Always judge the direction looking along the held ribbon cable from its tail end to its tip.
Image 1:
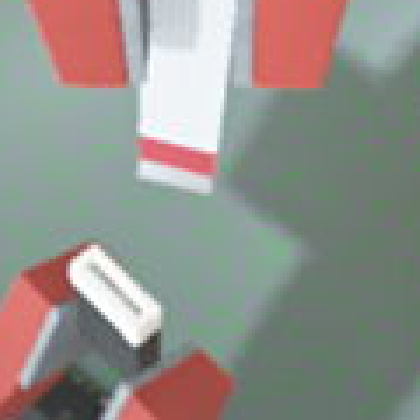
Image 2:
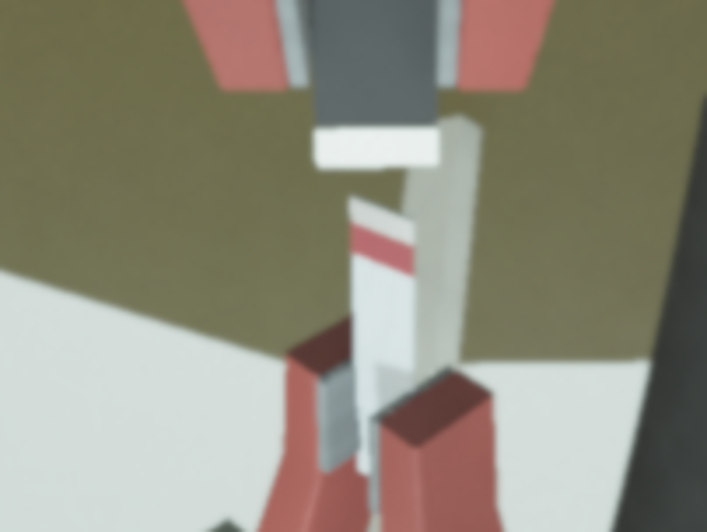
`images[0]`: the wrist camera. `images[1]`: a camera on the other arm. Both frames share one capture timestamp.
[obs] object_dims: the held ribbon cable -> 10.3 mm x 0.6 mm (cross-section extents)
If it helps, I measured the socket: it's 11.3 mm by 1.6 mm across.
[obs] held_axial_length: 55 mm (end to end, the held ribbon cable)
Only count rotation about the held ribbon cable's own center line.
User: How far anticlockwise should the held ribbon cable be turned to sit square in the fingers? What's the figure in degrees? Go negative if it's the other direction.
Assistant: 14
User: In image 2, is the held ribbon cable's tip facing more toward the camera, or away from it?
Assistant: toward
